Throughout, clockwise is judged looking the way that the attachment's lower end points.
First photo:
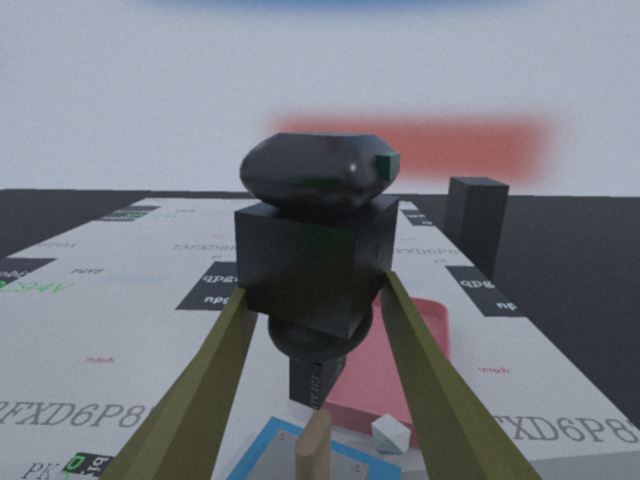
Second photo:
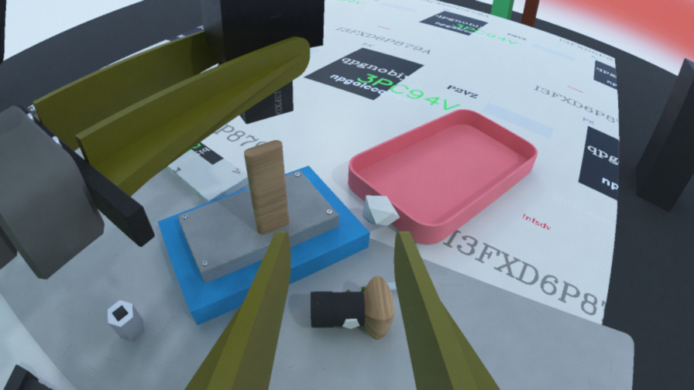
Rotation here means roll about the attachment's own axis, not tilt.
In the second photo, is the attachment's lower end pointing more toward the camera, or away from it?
away
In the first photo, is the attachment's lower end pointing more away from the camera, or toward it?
away
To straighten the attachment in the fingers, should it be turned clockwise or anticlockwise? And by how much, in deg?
anticlockwise, 25°
